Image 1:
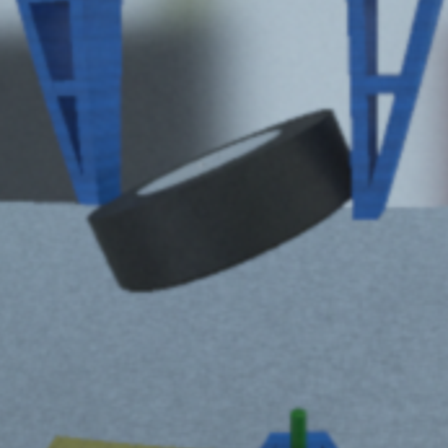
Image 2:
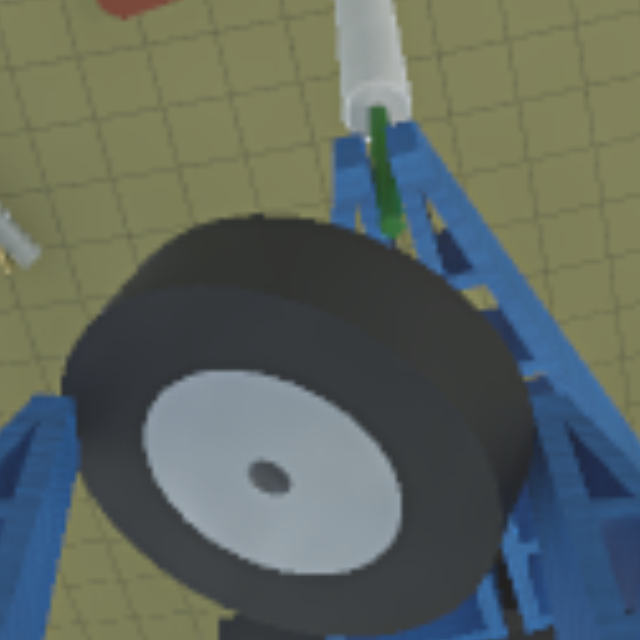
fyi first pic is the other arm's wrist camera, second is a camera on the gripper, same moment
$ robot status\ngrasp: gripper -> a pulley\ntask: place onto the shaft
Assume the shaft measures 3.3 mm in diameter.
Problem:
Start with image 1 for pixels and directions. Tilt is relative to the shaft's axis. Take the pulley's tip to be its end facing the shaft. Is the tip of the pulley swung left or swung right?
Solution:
It's swung right.
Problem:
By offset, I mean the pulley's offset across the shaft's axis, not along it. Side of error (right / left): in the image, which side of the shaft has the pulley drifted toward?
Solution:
Left
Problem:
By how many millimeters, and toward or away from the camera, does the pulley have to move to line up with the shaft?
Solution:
1.2 mm toward the camera.
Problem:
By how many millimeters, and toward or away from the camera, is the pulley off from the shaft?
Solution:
1.2 mm away from the camera.
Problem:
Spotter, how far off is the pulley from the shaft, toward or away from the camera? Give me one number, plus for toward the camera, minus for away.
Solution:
-1.2 mm
